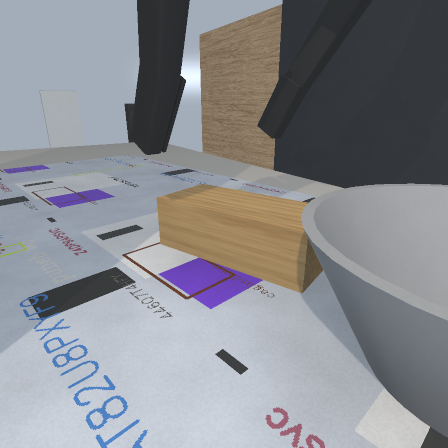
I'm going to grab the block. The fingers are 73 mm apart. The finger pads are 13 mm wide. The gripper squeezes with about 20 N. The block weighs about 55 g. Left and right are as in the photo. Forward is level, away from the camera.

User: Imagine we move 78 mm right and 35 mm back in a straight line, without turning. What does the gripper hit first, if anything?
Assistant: Nothing
